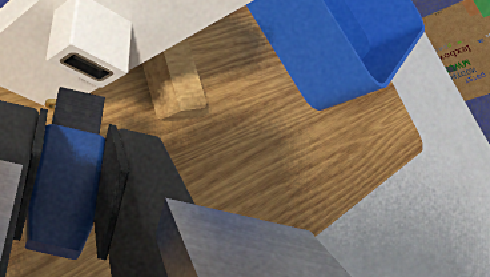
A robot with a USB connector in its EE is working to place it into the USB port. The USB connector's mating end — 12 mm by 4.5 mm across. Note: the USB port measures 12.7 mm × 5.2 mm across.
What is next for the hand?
Swing the USB connector's rear end 3° to the right, pivoting on its leading end. Twist it 27° clockwise, as seen from its rear end. Move the USB connector 0.5 mm to the right and 3.3 mm away from the viewer. Then slide it straight in.
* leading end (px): (81,95)
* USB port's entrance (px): (86,67)
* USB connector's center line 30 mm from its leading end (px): (60,207)
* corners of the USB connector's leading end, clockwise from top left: (59,85), (105,96), (101,104), (57,94)
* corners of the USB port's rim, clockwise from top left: (62,61), (73,53), (110,72), (99,79)

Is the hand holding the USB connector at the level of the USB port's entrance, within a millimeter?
no
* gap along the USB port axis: 10.9 mm
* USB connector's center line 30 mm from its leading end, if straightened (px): (66,209)
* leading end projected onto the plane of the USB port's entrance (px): (85,60)
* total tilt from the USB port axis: 3°
